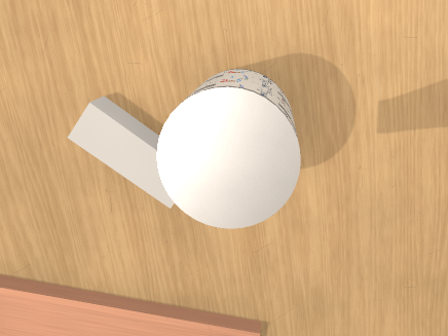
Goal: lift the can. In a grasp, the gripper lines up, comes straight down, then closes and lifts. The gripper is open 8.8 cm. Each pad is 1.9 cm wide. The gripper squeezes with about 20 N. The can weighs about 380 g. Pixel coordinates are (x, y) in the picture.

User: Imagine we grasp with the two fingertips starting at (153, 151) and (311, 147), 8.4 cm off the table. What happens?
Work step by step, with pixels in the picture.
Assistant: Way in: clear.
The fingers overlap it by 2.6 cm from their tips.
Width at the pads: 7.3 cm
Once gripped, the pads press on it head-on.
Weight: about 380 g
Center of mass: (235, 140), 0.1 cm horizontally from the middle of where it's gripped
The pads can hold that.
Answer: It's held firmly, and lifts cleanly.
